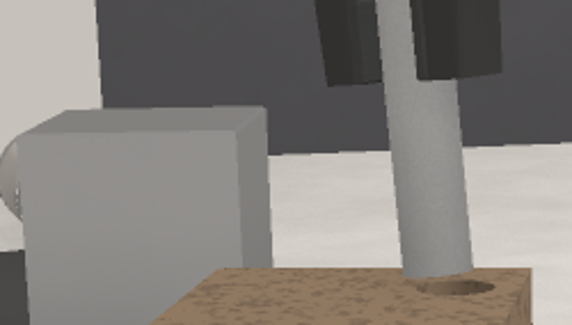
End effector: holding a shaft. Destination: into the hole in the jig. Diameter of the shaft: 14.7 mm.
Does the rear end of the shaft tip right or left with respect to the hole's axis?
Left
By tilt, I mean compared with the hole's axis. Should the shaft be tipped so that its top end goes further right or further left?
right
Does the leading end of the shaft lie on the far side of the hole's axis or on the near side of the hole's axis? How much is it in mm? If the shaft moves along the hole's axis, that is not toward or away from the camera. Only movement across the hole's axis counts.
Can't tell exactly from this view: somewhere between 4.0 mm to the near side and 8.0 mm to the far side. I'd look again from closer, or from another side.
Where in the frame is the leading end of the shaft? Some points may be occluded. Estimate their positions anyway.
[438, 272]
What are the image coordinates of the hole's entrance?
[455, 287]
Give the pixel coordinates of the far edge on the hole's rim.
[455, 280]
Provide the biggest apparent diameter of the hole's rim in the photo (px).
80 px
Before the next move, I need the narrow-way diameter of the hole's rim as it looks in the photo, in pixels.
15 px
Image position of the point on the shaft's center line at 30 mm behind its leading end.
[424, 126]
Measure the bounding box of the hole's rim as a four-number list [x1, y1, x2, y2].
[416, 280, 495, 295]
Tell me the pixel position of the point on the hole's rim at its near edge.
[456, 295]
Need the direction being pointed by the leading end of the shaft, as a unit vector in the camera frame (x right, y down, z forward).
[0.10, 0.97, 0.22]
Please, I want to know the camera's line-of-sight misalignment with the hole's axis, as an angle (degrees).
79 deg
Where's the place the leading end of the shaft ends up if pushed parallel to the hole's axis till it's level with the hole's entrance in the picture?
[438, 285]
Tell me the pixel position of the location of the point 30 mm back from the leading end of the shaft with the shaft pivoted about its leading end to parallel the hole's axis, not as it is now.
[434, 126]
